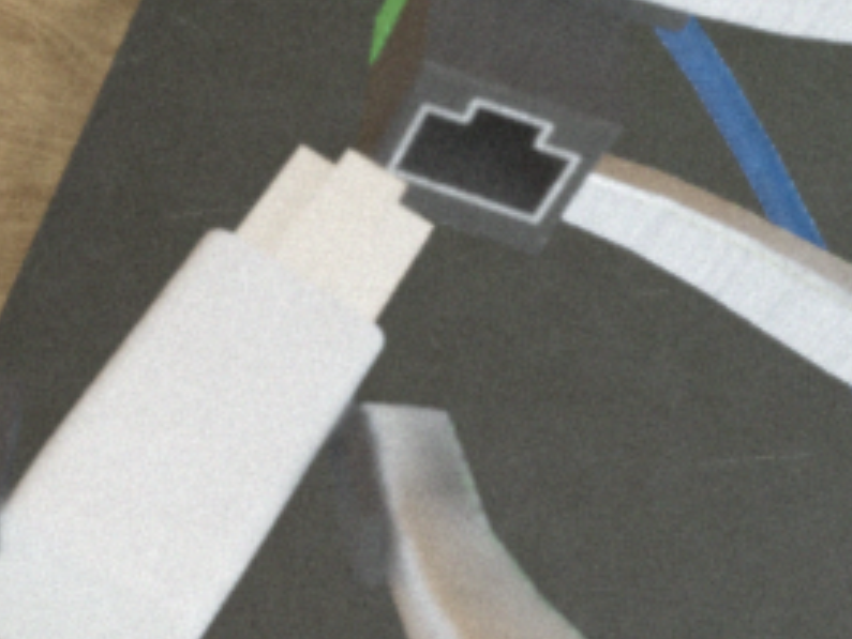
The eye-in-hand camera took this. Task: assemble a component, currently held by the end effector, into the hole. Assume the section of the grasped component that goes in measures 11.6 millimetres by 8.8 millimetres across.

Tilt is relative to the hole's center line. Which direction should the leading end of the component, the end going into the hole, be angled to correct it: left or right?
left
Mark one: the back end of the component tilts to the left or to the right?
left
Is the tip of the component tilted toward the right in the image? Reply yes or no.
yes
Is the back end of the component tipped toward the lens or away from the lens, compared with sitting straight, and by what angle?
Toward the lens, 5°
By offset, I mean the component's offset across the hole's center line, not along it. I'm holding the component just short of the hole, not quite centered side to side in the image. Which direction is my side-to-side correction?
Rightward.
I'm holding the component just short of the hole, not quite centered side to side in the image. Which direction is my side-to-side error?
Leftward.
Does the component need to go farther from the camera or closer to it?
Farther from the camera, by 1.6 mm.
